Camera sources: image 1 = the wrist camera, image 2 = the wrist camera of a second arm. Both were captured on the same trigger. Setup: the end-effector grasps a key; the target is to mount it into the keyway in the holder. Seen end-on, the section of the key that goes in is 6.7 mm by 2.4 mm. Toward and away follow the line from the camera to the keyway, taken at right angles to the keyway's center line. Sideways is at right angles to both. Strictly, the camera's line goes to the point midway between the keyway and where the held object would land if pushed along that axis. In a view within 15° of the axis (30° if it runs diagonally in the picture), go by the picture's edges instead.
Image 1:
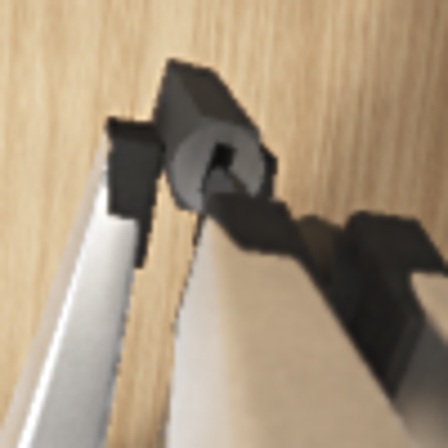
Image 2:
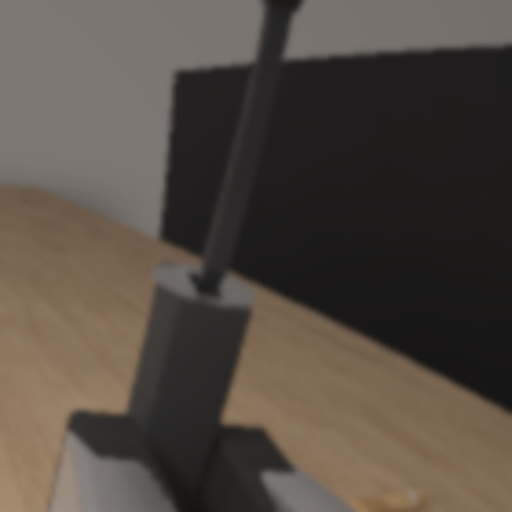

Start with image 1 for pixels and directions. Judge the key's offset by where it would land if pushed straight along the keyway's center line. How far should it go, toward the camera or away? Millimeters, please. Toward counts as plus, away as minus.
+1.1 mm
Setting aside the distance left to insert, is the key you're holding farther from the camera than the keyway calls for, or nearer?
Farther
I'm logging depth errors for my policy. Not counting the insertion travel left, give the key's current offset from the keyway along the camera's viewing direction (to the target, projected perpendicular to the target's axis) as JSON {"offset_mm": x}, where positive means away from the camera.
{"offset_mm": 1.1}
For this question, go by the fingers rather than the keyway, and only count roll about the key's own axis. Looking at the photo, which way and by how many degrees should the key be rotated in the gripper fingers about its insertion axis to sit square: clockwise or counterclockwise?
counterclockwise, 14°
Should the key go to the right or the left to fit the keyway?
It should go to the right.
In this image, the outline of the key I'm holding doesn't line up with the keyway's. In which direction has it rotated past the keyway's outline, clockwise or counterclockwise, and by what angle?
Clockwise, 9°.
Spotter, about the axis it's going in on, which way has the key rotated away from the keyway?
Clockwise
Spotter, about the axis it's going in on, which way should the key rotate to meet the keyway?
Counterclockwise
